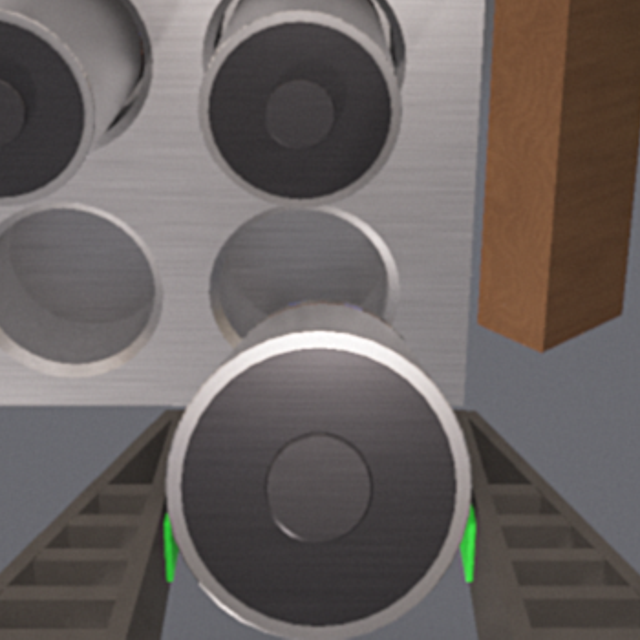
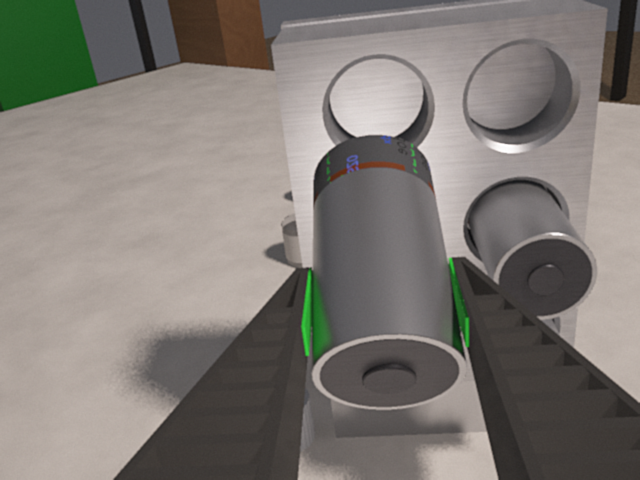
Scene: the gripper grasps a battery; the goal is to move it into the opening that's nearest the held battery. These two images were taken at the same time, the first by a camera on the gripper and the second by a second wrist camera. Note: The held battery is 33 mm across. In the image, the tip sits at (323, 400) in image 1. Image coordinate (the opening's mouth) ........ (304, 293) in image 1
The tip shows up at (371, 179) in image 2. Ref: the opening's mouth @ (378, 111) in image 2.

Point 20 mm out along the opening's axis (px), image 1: (302, 336)
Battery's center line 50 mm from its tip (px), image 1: (320, 464)
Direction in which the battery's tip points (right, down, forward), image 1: [-0.01, 0.05, 1.00]
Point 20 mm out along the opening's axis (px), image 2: (380, 128)
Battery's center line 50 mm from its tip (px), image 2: (385, 332)
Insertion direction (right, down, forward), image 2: [0.06, -0.45, 0.89]
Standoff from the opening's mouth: 52.0 mm
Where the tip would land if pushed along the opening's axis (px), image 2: (367, 124)
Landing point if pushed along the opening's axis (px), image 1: (323, 273)

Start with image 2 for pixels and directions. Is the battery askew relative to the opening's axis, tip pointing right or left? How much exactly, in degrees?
0.0°

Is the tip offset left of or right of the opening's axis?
Left

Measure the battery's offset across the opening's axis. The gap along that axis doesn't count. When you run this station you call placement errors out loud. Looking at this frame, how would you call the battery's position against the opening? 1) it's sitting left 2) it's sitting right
1

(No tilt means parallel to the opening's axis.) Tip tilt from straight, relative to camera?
21.3° toward the camera.

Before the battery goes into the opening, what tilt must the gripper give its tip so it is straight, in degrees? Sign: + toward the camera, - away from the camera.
-21.3°

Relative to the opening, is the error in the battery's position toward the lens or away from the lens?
Away from the lens

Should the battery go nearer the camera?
Yes

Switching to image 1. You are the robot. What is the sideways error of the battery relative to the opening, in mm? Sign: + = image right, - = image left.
+3.9 mm

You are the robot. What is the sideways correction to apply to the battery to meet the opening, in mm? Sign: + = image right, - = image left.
-3.9 mm
